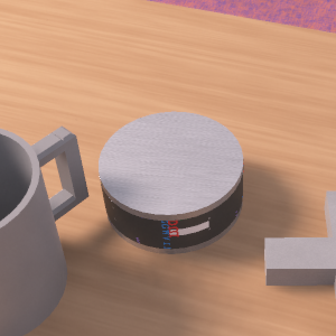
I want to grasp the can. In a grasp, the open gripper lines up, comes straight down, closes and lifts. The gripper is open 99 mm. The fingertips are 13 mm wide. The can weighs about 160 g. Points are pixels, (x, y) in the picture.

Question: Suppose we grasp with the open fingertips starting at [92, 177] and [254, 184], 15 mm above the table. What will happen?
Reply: It's held firmly, and lifts cleanly.
